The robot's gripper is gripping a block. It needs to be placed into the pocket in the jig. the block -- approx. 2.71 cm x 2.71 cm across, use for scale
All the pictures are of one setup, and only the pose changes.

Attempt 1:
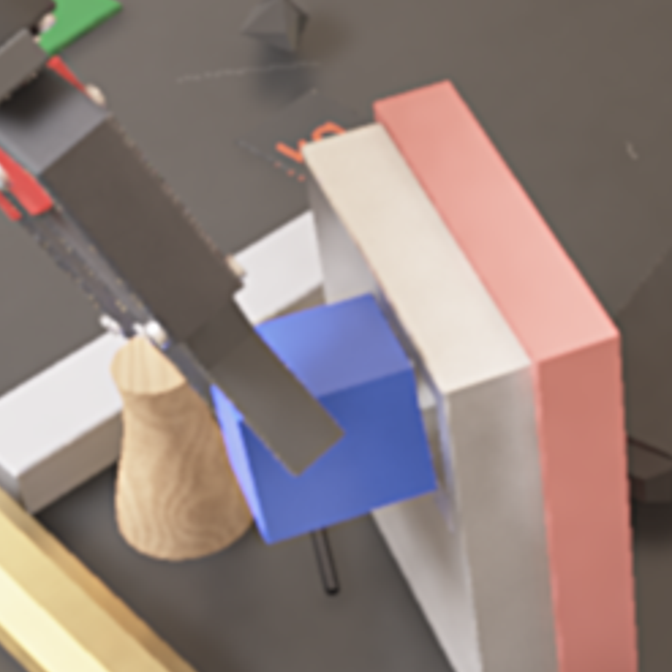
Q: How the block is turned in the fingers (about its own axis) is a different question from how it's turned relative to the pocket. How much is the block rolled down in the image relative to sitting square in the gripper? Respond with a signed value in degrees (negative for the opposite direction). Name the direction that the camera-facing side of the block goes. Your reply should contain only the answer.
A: +29

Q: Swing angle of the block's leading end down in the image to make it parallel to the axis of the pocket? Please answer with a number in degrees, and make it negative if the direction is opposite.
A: -1

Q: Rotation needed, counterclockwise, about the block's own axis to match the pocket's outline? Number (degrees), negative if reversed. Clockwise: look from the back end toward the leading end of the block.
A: -9

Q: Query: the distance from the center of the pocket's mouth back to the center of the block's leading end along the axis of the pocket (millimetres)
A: 1.0

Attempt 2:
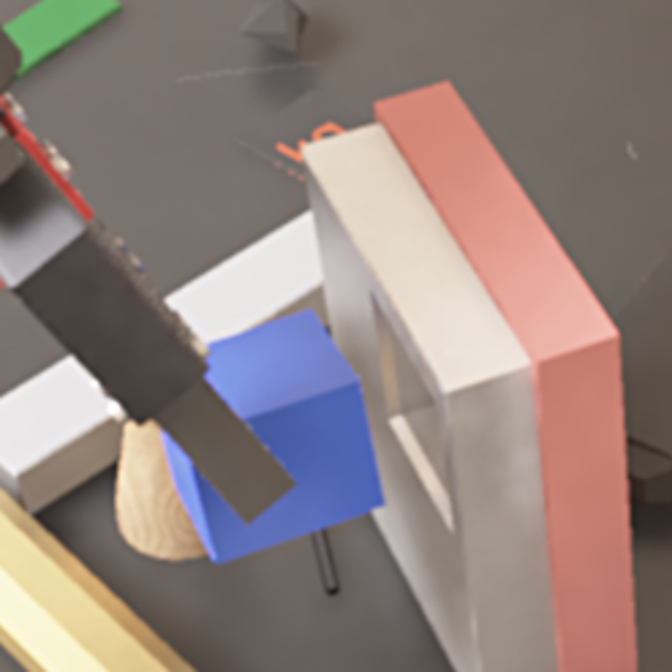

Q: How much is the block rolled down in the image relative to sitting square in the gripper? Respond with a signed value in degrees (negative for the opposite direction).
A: +13

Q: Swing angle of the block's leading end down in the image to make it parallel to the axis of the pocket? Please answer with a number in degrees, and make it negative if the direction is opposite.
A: 0

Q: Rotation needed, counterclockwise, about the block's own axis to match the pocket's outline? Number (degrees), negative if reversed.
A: -10

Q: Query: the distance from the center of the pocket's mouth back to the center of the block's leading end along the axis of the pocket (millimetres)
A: 11.6

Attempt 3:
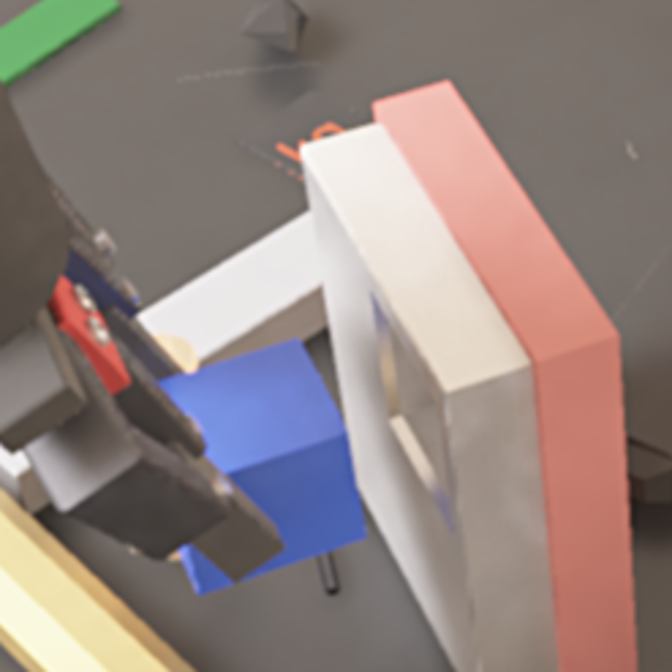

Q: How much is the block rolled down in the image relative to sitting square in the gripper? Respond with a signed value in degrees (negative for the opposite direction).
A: 0

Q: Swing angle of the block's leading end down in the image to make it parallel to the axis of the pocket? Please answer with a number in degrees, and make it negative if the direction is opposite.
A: 0

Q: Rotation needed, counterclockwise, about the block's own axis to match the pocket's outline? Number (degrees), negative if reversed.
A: 0

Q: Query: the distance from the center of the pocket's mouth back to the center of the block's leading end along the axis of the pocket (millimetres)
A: 15.3

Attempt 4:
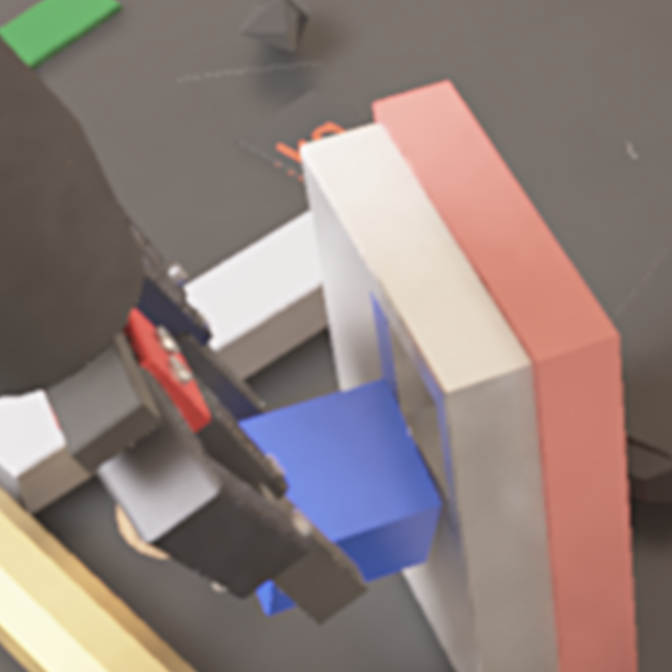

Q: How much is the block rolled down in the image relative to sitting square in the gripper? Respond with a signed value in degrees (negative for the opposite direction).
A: +26

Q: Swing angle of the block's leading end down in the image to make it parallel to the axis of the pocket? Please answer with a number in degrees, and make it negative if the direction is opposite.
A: -1

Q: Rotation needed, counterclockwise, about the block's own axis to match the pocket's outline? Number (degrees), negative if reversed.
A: +23

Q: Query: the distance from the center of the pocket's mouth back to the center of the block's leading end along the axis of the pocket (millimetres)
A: 2.7

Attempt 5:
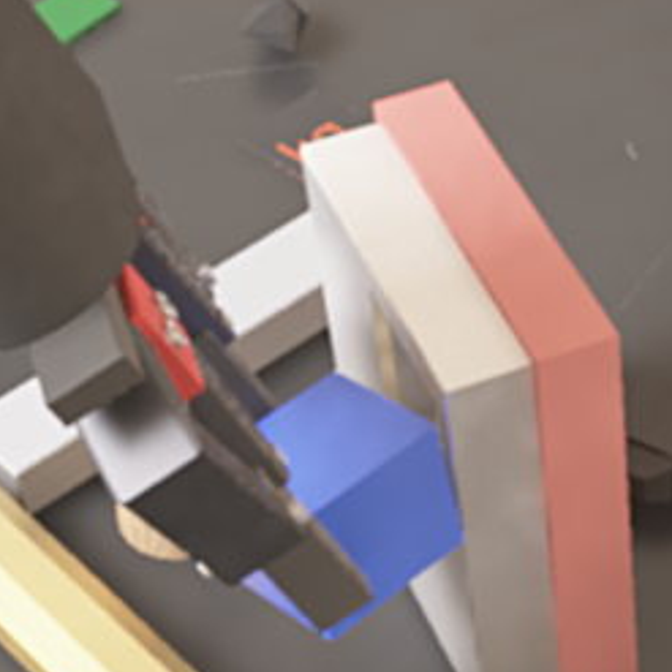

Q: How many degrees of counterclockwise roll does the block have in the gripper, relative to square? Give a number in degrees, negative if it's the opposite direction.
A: -1

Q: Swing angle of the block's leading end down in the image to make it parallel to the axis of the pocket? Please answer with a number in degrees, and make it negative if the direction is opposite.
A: +15

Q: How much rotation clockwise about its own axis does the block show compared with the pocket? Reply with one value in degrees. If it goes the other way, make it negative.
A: -8

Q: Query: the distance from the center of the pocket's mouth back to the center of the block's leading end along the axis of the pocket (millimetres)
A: 5.8

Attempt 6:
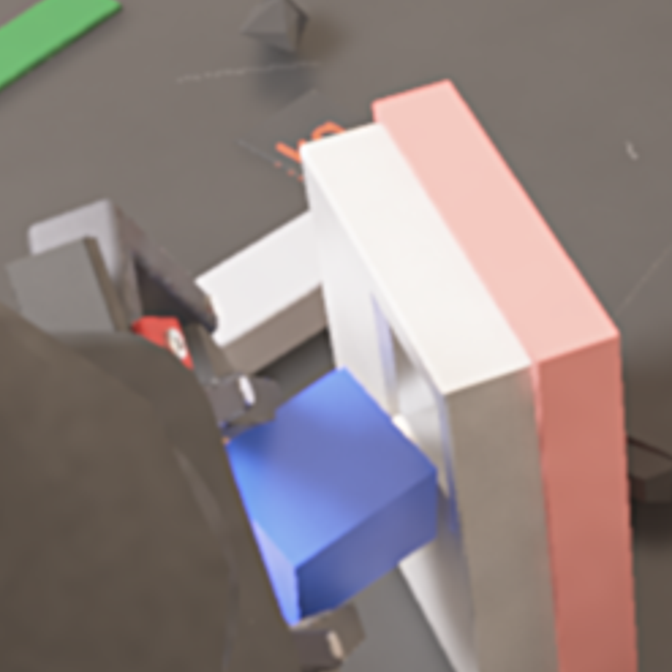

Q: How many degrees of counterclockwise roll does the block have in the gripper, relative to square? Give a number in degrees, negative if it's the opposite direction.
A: +27

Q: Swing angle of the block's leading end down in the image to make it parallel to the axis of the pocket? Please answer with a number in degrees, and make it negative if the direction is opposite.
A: +15

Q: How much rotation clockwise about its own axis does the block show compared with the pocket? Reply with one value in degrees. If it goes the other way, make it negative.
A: +17

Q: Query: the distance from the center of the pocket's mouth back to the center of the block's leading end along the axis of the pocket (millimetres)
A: 5.0

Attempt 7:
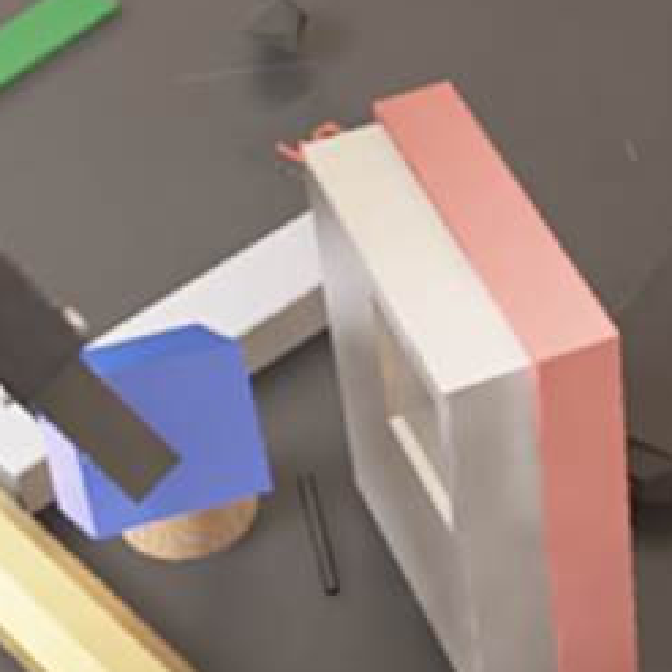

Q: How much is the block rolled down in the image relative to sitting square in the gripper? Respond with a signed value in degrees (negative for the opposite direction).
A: -3

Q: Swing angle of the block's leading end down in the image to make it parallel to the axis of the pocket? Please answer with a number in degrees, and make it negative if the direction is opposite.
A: -3

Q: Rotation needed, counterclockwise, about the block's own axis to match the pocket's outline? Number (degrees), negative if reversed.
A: -30

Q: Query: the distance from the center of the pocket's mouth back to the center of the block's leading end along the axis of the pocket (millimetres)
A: 30.3

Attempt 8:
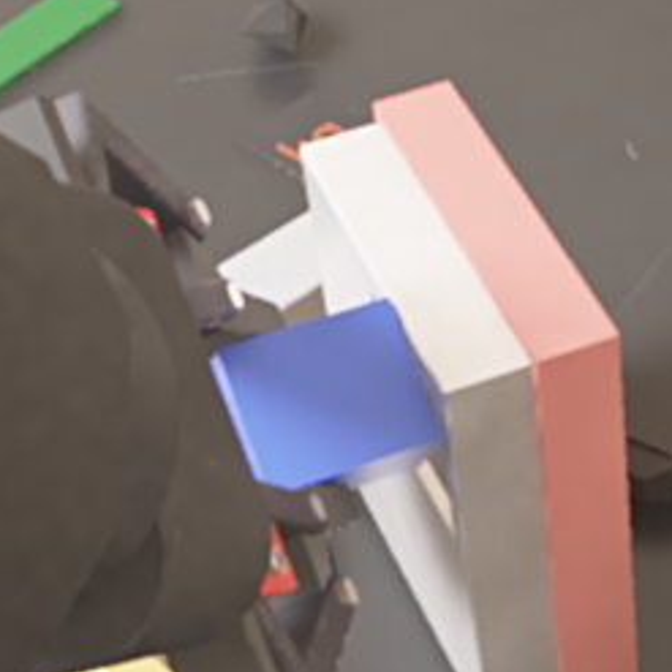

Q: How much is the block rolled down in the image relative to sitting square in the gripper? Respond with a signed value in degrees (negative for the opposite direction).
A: -2

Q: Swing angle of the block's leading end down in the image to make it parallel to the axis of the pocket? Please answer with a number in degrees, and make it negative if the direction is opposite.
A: 0

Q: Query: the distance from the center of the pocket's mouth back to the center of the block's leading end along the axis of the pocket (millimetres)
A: 0.3
